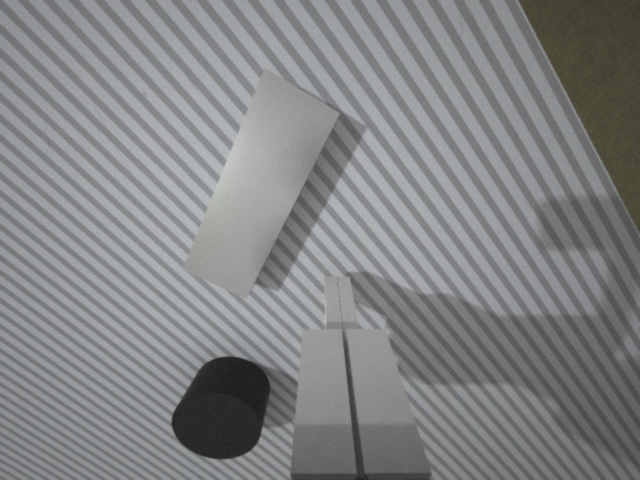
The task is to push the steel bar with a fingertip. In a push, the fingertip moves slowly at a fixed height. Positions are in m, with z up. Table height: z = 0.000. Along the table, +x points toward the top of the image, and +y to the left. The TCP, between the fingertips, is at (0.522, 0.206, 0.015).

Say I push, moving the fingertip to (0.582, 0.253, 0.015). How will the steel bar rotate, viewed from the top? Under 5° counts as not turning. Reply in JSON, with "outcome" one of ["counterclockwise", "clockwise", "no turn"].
{"outcome": "no turn"}
